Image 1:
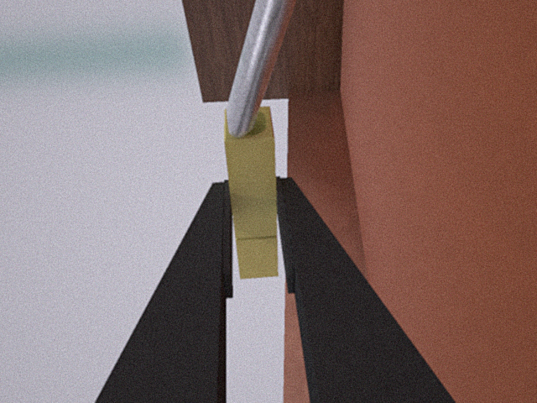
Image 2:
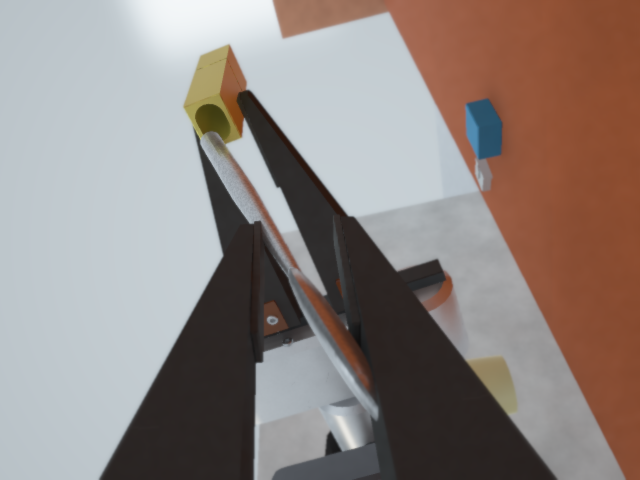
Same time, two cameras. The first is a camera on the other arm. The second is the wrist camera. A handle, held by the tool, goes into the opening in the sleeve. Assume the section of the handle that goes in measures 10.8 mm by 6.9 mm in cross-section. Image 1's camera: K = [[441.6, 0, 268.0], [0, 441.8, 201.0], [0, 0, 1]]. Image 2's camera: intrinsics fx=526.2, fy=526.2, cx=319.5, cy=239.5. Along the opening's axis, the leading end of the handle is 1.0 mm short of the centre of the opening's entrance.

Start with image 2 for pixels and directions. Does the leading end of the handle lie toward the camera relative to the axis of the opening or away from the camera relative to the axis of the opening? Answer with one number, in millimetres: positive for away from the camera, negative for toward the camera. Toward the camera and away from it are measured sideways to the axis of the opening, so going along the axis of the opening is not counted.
6
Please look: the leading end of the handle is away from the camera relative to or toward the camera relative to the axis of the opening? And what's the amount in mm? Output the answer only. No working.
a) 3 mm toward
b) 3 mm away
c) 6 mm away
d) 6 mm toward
c
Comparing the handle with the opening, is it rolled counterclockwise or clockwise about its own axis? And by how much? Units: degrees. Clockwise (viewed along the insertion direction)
Counterclockwise, 4 degrees
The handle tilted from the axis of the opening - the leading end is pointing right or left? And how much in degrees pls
Left, 18 degrees
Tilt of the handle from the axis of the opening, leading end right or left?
Left
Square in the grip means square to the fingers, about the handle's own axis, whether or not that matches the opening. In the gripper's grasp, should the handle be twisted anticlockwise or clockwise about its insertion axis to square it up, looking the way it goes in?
Clockwise
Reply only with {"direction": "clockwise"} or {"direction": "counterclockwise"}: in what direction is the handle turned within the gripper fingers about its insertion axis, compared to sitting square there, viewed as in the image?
{"direction": "counterclockwise"}
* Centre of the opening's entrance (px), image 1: (248, 122)
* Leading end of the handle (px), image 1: (236, 129)
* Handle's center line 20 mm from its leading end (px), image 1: (256, 62)
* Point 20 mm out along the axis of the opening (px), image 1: (243, 50)
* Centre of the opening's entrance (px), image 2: (213, 123)
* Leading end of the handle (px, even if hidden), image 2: (210, 141)
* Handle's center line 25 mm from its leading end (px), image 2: (231, 174)
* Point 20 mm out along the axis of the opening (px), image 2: (207, 150)
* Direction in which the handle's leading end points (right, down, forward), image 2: [-0.40, -0.54, 0.74]
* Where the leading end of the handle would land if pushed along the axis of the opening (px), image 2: (211, 139)
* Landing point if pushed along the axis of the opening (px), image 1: (236, 132)
